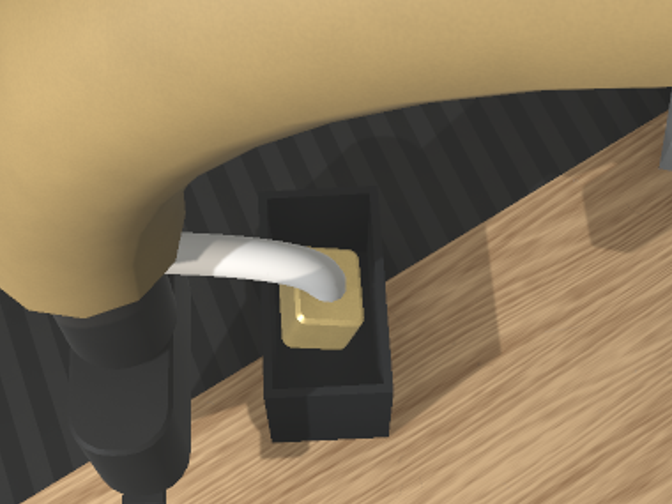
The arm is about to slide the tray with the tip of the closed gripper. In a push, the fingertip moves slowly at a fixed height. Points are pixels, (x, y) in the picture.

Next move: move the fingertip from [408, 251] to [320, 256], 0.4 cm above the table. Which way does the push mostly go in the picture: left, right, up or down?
left

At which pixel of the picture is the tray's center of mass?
[324, 319]

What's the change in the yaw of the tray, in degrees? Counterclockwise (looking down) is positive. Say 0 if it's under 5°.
33
